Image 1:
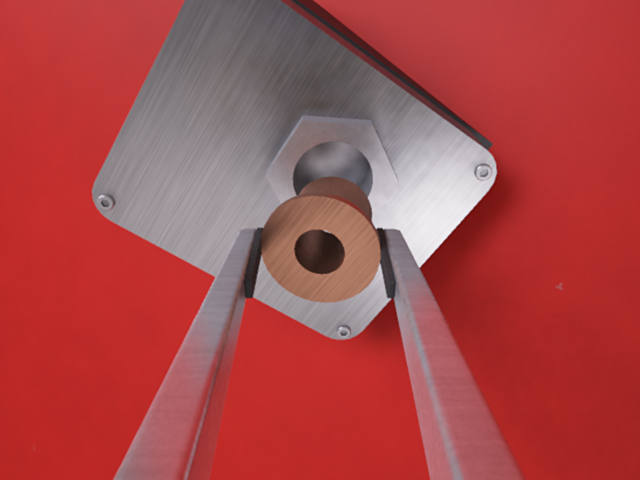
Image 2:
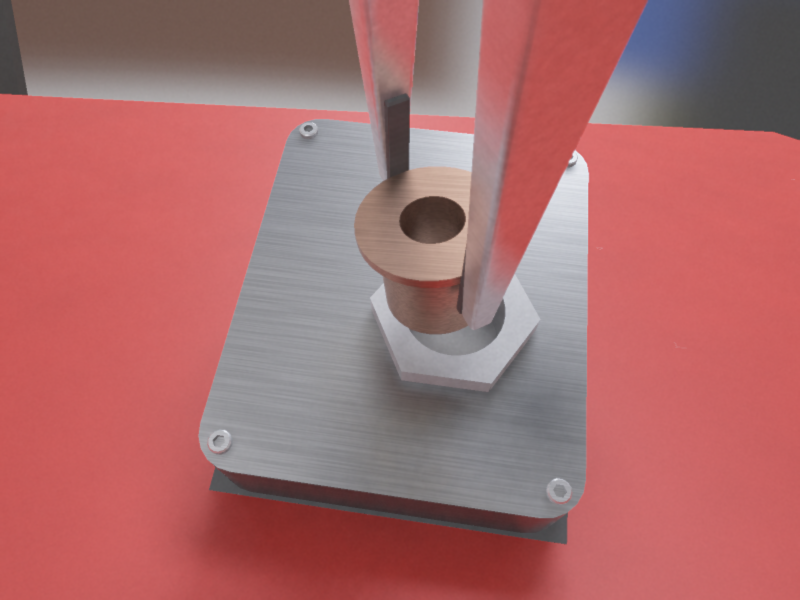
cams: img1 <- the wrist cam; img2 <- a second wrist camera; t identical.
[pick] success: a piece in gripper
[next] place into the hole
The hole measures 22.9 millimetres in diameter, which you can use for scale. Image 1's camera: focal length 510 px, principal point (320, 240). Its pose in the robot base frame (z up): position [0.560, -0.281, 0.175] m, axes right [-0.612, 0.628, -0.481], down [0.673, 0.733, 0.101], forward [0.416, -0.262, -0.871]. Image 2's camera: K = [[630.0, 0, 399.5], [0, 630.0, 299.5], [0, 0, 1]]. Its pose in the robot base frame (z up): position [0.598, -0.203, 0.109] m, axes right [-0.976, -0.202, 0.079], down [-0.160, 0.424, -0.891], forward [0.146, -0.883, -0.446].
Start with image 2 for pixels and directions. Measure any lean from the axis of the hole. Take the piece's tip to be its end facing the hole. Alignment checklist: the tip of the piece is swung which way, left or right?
right

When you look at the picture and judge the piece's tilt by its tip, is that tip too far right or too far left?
The tip is too far right.

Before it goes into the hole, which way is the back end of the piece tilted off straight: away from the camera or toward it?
The back end is tilted 8° away from the camera.

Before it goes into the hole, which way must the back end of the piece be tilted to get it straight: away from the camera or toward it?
The back end must be tilted 8° toward the camera.

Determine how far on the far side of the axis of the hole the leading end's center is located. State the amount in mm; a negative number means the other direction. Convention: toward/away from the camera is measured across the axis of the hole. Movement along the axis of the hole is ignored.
-2.7

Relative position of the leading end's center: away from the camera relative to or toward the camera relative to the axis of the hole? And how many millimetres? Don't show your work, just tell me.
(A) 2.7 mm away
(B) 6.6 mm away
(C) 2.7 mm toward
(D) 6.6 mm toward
C

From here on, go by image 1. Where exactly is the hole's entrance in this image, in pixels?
(332, 180)

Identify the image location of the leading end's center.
(333, 213)

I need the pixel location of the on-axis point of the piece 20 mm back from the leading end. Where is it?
(320, 249)

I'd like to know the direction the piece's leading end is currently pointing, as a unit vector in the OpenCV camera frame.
[0.17, -0.47, 0.87]

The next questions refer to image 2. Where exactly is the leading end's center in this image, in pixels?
(436, 292)

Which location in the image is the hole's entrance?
(454, 308)

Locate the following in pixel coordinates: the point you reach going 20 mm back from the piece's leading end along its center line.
(432, 224)

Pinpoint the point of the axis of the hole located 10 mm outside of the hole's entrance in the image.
(457, 286)

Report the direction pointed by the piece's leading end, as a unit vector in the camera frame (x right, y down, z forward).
[0.08, 0.60, 0.79]

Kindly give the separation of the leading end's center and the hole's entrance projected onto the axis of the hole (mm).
11.2 mm

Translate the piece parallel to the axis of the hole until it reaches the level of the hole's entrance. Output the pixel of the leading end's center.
(434, 316)

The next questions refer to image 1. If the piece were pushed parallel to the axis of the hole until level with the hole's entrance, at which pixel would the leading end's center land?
(332, 196)
